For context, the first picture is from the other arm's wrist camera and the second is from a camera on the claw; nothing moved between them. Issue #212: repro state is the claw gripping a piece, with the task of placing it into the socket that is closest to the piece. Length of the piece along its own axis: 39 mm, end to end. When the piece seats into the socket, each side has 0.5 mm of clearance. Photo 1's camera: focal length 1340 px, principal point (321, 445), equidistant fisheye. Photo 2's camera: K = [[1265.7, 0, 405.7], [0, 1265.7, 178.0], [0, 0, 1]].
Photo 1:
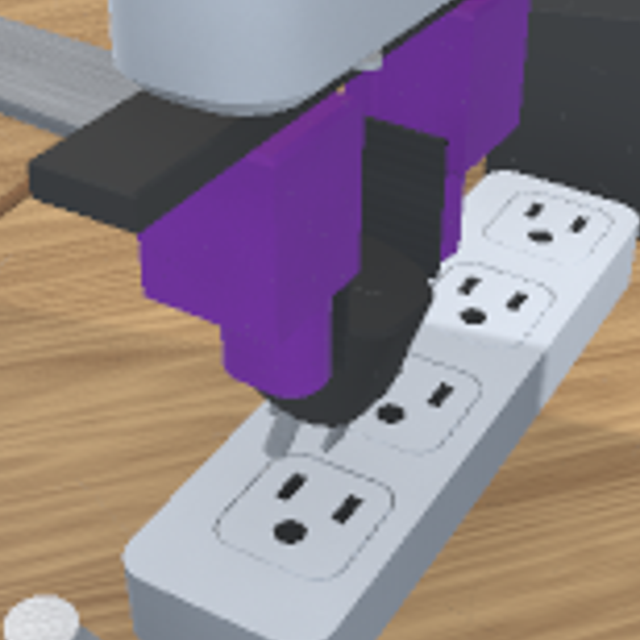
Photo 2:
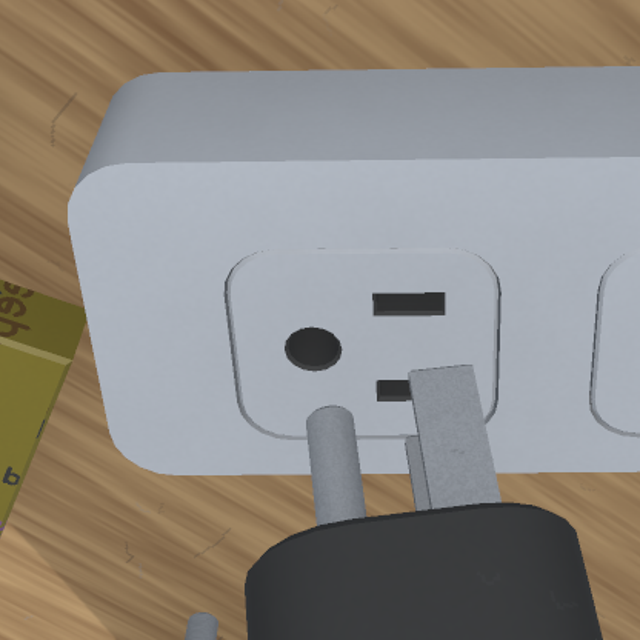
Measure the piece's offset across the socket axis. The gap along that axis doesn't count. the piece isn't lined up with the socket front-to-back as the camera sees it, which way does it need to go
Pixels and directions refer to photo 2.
back, away from the camera
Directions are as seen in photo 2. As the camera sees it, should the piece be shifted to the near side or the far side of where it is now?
the far side
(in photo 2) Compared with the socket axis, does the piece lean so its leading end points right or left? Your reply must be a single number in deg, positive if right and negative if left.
-9
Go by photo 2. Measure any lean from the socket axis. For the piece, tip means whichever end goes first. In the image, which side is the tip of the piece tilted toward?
Left
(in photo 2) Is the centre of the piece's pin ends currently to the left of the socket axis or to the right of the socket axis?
right
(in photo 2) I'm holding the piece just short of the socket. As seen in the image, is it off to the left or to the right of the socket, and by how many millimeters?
To the right, 2.6 mm
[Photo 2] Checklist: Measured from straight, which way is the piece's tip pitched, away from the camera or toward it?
The tip is pitched 16° toward the camera.
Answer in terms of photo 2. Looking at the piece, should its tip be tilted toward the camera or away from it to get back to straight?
away
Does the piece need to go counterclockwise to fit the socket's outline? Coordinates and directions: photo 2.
Yes
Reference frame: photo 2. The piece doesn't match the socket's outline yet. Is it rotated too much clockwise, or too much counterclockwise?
It's rotated too much clockwise.
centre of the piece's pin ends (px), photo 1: (291, 438)
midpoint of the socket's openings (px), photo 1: (305, 513)
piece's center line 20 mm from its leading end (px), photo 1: (324, 360)
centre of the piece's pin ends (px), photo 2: (386, 408)
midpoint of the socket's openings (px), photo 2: (365, 349)
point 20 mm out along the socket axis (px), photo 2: (358, 479)
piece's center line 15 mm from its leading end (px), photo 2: (408, 547)
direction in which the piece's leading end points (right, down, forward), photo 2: [-0.14, -0.75, 0.65]
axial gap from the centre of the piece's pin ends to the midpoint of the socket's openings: 15.1 mm
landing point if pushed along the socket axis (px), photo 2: (389, 314)
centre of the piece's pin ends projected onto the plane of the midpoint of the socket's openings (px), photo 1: (291, 495)
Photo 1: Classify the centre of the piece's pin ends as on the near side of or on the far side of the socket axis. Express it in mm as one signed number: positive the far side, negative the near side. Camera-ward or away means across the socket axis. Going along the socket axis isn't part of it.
5.1
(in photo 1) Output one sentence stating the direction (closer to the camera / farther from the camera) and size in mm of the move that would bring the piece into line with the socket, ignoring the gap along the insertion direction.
Move it 5.1 mm closer to the camera.
